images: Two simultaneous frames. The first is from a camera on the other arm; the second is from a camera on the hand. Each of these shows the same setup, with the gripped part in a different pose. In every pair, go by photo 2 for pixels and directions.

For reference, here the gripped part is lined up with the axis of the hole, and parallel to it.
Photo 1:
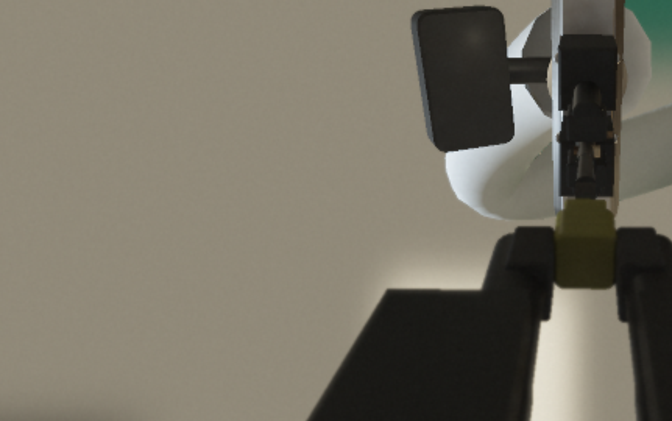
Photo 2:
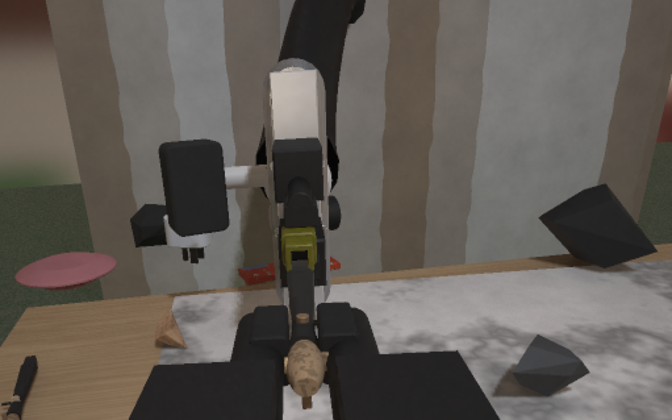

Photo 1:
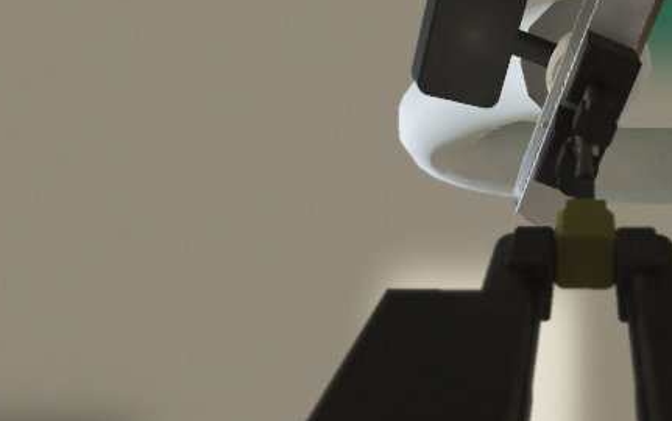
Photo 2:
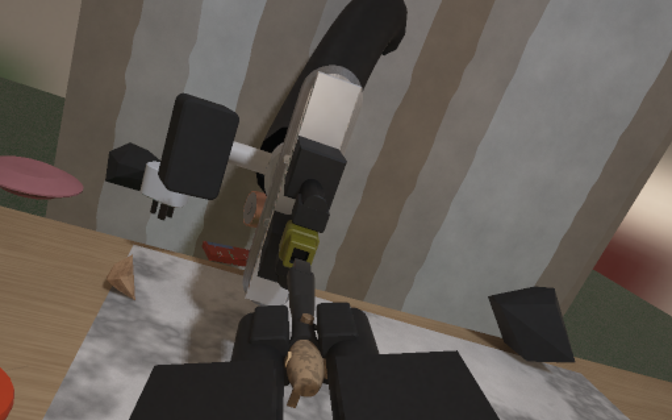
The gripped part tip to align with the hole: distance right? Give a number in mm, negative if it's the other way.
-0.1
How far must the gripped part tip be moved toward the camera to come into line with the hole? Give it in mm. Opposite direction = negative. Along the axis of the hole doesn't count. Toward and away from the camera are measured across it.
-0.2
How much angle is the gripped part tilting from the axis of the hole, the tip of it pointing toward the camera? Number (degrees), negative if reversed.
0
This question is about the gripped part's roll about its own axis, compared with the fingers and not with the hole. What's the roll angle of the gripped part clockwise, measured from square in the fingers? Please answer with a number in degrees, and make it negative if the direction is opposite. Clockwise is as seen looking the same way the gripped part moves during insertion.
22
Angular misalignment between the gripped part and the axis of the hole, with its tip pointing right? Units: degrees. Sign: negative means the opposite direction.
0
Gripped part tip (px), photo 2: (300, 267)
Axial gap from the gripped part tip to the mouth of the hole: 11.2 mm

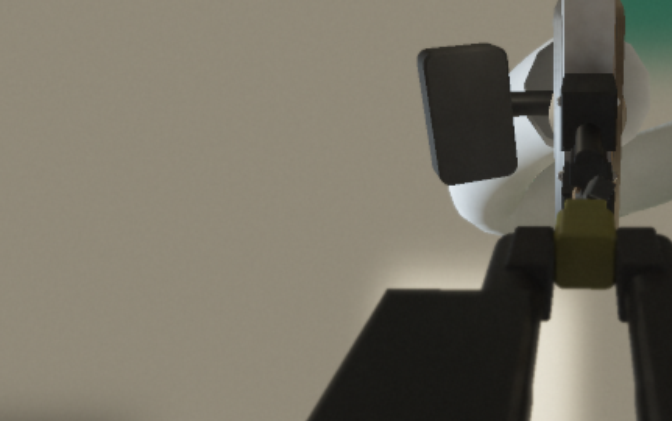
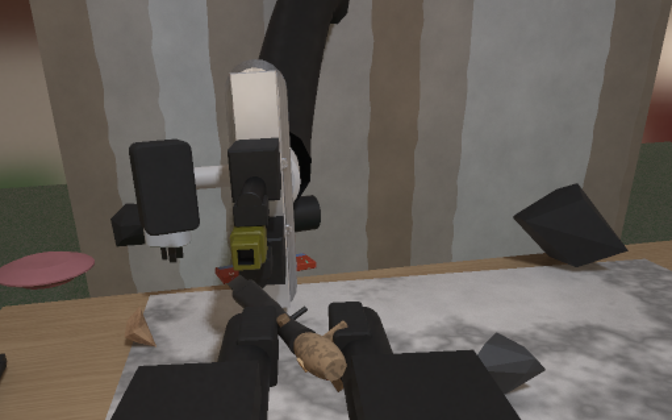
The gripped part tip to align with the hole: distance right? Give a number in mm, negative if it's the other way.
0.4
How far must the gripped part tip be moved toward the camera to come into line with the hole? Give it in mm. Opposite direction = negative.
4.8
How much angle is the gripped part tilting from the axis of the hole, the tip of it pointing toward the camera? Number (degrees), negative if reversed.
-12
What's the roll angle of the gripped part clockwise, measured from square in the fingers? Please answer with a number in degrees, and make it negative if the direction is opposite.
-28
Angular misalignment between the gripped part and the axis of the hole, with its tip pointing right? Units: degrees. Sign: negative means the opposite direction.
-18
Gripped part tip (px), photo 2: (237, 285)
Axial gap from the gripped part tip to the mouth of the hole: 15.0 mm

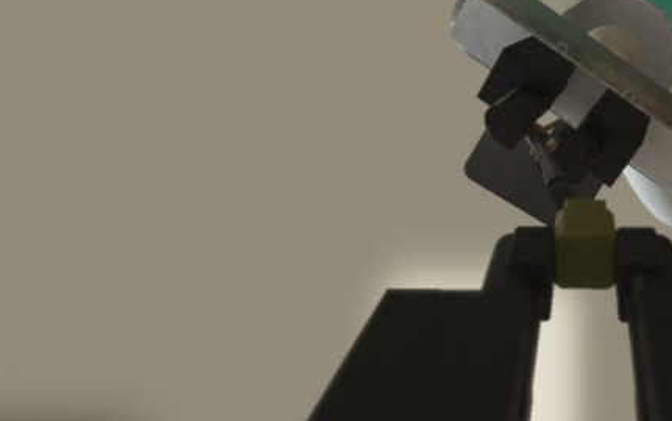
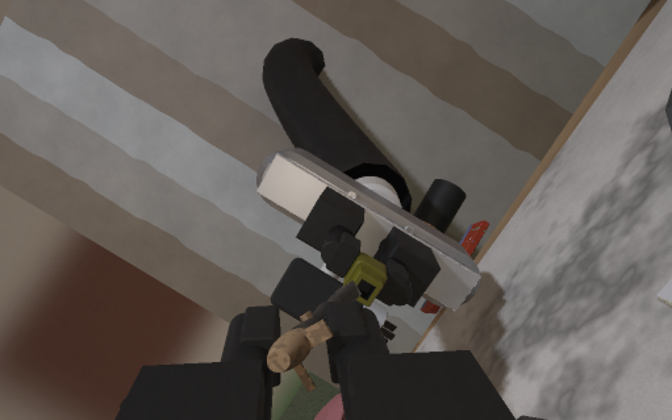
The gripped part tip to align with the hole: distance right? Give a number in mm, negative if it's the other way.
4.4
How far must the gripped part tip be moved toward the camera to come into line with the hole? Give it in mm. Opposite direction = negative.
-1.9
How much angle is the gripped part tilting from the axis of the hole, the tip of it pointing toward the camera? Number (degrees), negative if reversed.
-5
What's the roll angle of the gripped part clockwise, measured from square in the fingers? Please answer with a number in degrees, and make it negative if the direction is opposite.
-30
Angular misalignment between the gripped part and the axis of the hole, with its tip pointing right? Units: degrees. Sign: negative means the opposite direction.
10
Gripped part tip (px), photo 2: (350, 290)
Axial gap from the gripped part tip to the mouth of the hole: 8.5 mm

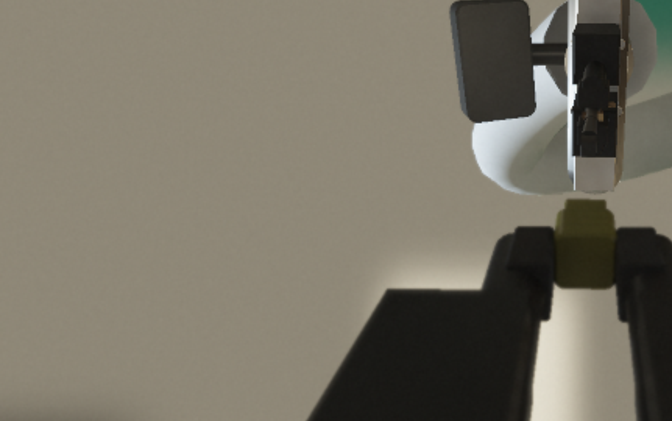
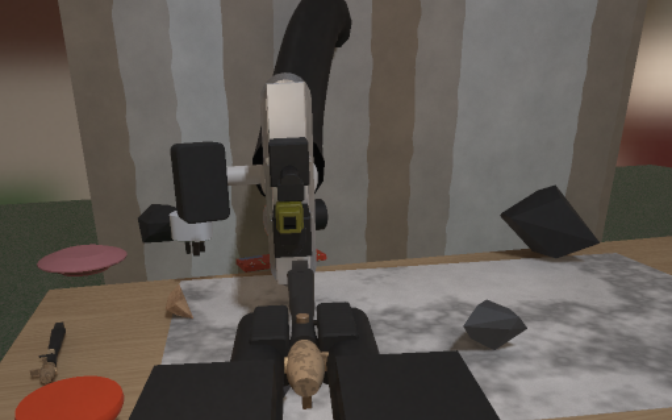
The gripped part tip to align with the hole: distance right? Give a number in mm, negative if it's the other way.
-2.5
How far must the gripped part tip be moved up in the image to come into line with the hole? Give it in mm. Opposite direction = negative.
0.6
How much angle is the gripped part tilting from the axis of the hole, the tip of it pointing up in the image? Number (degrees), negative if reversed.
2
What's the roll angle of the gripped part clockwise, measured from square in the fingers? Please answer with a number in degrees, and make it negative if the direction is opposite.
0
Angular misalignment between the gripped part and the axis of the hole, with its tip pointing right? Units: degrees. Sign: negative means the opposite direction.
1
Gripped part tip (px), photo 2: (300, 267)
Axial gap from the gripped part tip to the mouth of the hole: 65.7 mm
